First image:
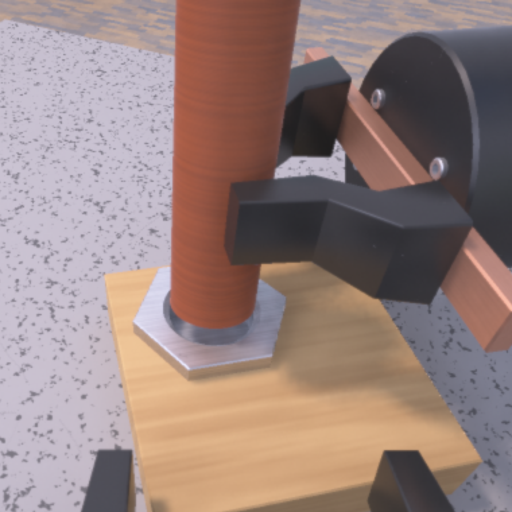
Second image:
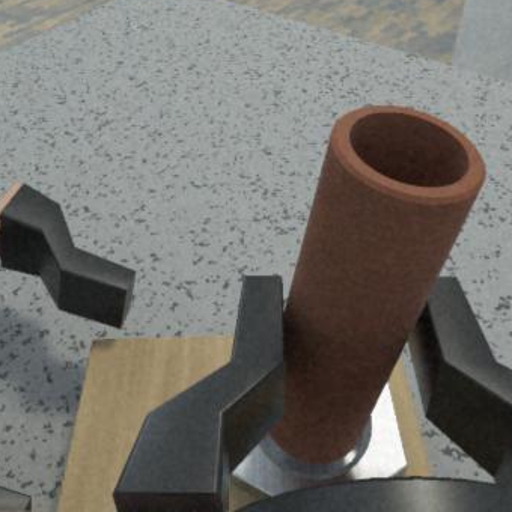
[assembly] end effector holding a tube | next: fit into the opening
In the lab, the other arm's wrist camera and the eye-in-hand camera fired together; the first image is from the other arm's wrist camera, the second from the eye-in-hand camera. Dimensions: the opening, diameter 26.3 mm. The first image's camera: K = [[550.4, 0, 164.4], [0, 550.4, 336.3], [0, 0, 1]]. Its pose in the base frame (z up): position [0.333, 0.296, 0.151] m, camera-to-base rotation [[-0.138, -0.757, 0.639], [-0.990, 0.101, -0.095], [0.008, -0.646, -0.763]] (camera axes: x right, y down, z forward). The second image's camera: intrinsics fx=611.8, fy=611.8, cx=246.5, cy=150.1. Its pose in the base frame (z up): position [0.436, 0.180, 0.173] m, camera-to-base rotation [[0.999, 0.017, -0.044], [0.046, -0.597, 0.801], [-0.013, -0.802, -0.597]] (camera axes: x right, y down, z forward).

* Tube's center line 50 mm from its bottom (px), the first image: (226, 139)
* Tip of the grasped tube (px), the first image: (212, 301)
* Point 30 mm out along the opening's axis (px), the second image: (318, 345)
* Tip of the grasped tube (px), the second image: (312, 410)

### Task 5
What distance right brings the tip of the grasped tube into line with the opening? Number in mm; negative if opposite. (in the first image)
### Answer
0

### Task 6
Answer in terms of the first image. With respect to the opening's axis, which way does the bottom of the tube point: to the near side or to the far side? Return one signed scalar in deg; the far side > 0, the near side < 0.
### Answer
-8

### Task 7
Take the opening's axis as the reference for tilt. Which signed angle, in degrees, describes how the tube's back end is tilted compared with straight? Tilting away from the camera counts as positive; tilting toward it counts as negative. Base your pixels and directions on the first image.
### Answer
+8°

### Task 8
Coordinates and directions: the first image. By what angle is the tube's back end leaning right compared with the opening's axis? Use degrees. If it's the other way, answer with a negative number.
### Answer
-1
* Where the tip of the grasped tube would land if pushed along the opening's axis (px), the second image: (311, 417)
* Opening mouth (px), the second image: (311, 418)
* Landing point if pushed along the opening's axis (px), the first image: (211, 308)
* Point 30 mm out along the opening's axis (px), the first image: (219, 231)
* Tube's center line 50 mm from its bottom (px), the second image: (359, 280)
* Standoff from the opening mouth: 3 mm
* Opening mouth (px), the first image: (211, 308)
